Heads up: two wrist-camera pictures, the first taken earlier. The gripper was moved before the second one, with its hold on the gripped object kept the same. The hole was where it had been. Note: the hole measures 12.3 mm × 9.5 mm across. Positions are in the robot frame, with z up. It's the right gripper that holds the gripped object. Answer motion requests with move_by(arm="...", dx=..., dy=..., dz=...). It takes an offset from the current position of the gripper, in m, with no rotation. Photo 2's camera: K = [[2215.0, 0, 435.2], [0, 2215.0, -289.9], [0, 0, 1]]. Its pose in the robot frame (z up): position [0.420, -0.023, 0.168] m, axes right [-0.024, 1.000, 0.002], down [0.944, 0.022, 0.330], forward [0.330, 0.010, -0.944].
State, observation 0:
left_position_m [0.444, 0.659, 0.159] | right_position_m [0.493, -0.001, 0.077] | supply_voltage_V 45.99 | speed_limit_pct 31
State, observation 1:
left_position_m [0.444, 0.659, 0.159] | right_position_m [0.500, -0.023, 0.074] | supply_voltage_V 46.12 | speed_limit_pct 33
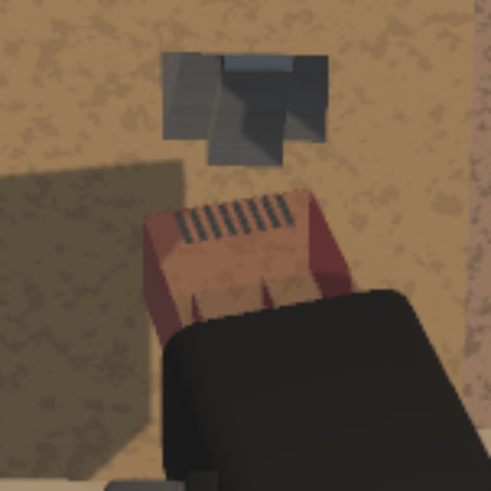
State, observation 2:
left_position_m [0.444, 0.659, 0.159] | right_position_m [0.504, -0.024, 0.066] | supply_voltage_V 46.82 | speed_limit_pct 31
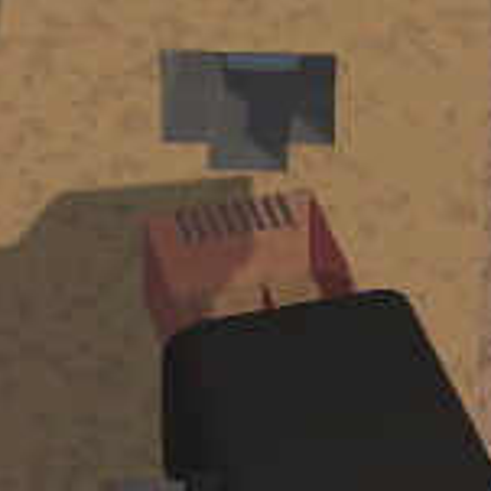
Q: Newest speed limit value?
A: 31%
